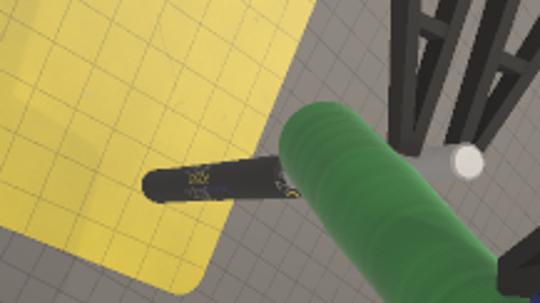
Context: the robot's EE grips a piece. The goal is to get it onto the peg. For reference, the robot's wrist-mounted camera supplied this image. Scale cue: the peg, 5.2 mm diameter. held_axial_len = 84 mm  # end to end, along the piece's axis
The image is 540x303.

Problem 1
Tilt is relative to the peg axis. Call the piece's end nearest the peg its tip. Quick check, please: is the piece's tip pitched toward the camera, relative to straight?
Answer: No

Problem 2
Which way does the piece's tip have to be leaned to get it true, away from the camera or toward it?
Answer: Toward

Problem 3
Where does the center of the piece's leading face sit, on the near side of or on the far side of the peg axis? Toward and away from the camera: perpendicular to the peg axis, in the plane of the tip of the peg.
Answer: near side
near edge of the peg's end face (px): [455, 163]
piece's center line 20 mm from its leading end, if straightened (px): [393, 138]
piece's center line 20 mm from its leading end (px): [369, 199]
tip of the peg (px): [468, 161]
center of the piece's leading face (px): [324, 147]

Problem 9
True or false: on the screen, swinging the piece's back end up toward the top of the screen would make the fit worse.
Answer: False

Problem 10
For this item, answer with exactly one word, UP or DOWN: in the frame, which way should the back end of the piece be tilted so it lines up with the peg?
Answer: UP
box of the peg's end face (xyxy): [454, 146, 482, 177]
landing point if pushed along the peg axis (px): [301, 150]

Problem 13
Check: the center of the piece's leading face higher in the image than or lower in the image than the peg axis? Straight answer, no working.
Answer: higher

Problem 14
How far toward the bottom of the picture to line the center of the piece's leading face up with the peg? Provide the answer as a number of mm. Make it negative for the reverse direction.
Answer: +4
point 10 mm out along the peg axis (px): [504, 159]
